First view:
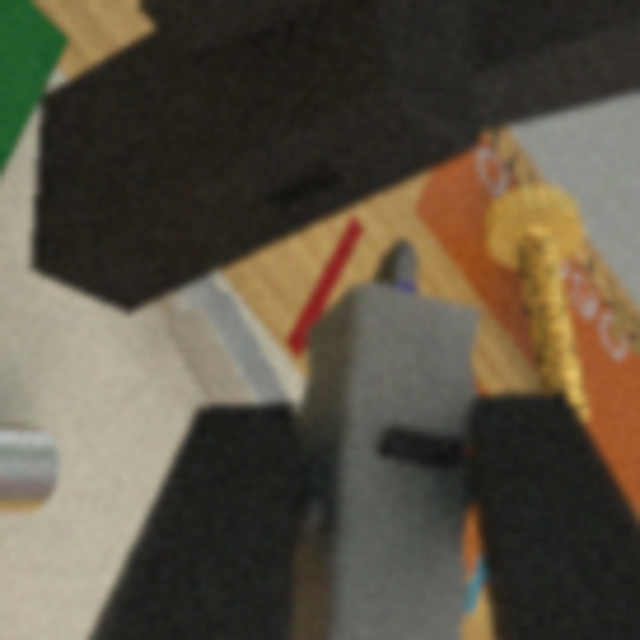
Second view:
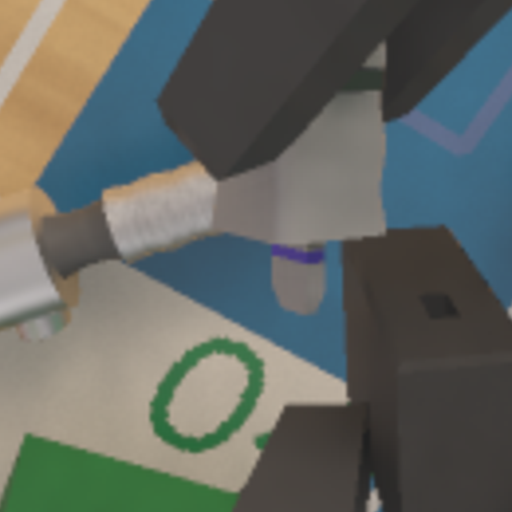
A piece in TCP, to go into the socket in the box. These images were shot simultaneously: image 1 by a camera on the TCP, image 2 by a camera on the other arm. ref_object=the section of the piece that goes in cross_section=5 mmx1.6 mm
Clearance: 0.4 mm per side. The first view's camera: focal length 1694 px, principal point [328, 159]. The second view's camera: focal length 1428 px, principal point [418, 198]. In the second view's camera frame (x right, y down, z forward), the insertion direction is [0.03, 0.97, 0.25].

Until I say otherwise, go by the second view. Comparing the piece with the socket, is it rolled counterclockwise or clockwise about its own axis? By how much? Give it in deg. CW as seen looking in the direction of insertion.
counterclockwise, 27°
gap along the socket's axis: 0.3 mm
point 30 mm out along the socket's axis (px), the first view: [320, 624]
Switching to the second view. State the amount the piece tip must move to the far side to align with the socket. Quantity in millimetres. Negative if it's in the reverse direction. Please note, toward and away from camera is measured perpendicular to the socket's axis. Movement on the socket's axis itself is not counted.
0.7
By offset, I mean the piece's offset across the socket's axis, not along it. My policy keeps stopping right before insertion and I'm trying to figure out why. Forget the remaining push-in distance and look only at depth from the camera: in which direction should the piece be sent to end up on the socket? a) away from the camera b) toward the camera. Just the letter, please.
a
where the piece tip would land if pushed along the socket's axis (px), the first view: [396, 245]
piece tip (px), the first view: [396, 248]
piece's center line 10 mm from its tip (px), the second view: [296, 176]
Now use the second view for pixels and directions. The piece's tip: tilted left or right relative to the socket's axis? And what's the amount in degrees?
left, 2°
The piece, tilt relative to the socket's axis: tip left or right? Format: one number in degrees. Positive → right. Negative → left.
-2
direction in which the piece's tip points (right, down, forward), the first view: [0.08, -0.86, 0.51]
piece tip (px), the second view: [298, 310]
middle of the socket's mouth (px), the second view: [438, 305]
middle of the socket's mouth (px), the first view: [304, 188]
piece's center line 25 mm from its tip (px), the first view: [372, 592]
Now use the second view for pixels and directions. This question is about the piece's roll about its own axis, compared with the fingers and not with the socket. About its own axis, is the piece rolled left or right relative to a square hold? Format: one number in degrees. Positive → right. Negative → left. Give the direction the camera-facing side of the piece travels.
-24
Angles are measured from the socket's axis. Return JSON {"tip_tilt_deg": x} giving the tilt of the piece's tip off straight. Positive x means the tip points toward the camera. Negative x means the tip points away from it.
{"tip_tilt_deg": 7}
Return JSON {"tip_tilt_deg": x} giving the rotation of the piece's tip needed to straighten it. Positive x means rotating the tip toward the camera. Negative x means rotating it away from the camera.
{"tip_tilt_deg": -7}
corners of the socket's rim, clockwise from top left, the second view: [417, 294], [446, 292], [461, 316], [430, 319]
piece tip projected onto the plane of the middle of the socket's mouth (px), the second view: [298, 314]
